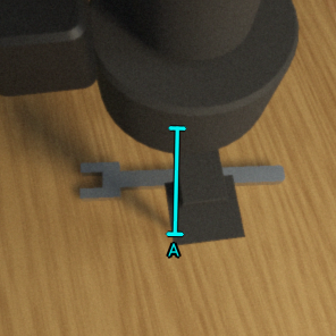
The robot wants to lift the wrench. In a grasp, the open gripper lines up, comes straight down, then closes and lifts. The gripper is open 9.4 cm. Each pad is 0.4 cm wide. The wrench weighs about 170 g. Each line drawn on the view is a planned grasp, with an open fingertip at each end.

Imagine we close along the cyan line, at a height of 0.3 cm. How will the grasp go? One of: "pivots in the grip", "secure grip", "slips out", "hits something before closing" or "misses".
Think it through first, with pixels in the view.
Open fingertips: (175, 234) and (177, 128)
Way in: clear.
The fingers overlap it by 0.5 cm from their tips.
Width at the pads: 1.3 cm
Once gripped, the pads press on it head-on.
Weight: about 170 g
Center of mass: (172, 178), 0.3 cm horizontally from the middle of where it's gripped
The pads can hold that.
Answer: secure grip
